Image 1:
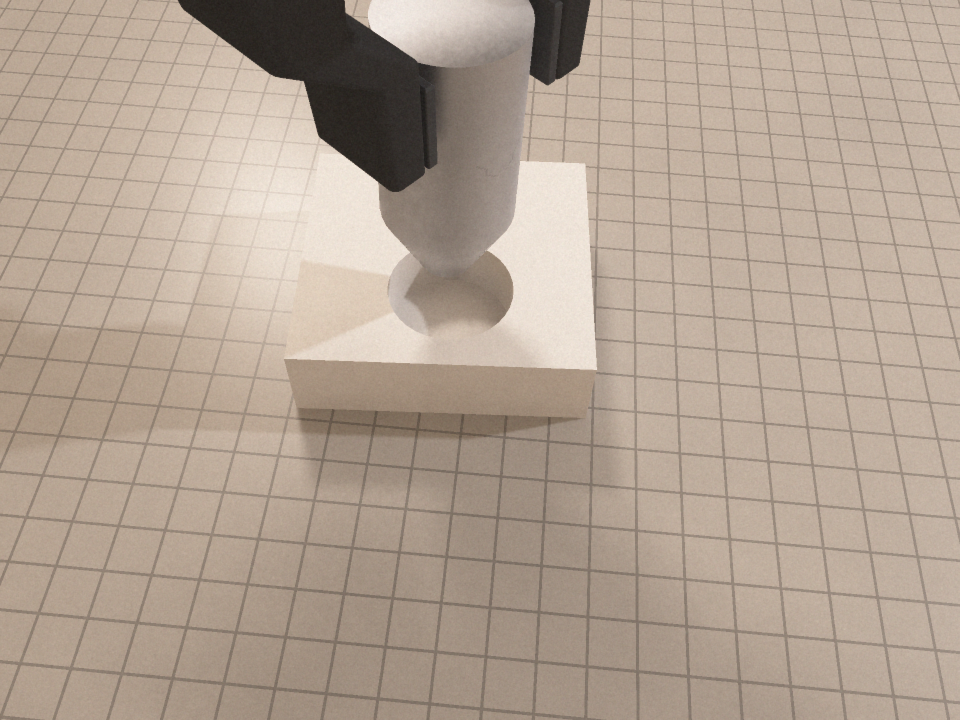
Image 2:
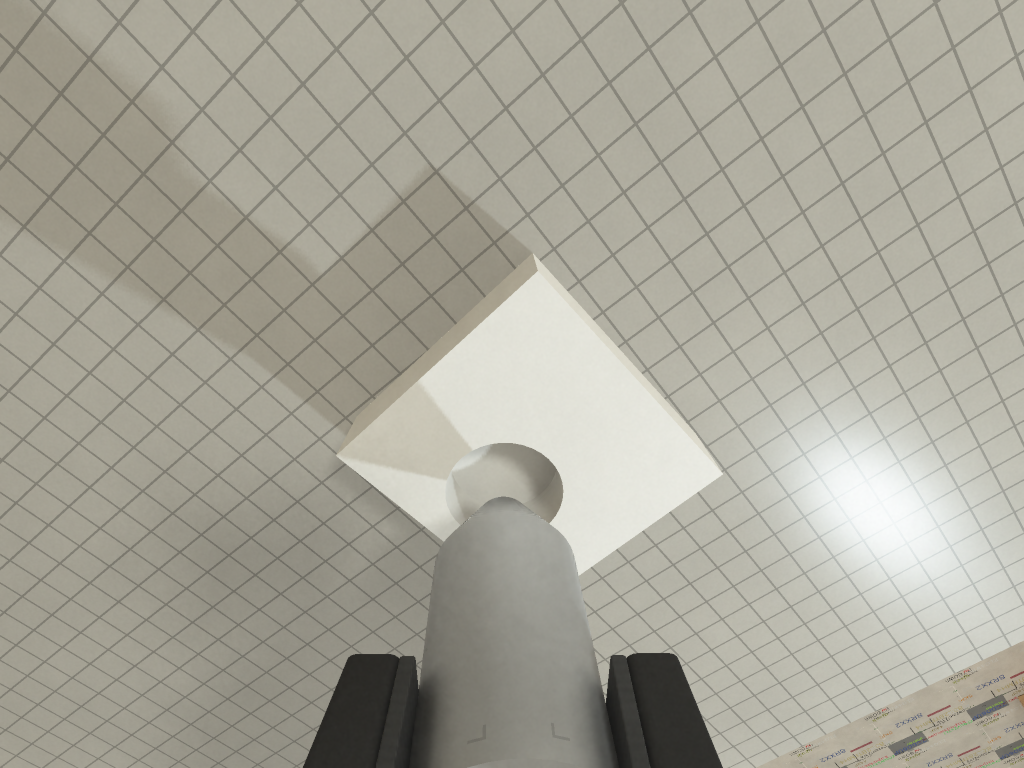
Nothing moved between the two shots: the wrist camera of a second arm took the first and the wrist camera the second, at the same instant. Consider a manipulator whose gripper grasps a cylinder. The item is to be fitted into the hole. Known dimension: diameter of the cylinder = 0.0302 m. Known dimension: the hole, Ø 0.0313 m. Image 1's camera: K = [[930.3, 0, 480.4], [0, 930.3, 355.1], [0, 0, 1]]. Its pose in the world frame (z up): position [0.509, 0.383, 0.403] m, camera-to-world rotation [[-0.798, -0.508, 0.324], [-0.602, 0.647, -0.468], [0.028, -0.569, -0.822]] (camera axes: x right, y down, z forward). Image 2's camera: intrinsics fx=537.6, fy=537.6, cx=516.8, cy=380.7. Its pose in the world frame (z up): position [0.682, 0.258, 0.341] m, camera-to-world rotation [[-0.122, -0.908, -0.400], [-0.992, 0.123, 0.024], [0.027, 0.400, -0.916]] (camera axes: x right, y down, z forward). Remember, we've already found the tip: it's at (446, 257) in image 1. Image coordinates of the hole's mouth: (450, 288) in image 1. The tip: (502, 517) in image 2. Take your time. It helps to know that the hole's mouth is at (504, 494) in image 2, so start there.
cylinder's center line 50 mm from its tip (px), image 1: (450, 86)
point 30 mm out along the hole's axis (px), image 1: (450, 203)
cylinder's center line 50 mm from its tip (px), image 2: (511, 714)
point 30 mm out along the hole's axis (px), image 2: (505, 577)
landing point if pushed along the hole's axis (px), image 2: (502, 490)
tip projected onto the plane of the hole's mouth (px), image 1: (446, 287)

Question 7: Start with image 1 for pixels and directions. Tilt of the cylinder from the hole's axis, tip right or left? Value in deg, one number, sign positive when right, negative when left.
-1

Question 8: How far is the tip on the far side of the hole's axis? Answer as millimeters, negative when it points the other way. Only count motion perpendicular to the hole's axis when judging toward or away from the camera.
0

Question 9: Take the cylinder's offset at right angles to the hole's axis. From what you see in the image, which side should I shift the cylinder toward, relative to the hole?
The right

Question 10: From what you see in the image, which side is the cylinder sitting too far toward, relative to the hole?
The left

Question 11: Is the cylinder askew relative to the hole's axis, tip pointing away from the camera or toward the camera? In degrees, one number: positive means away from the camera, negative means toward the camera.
-1

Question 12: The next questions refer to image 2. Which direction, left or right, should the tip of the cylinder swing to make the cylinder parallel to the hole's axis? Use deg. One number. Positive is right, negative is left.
1
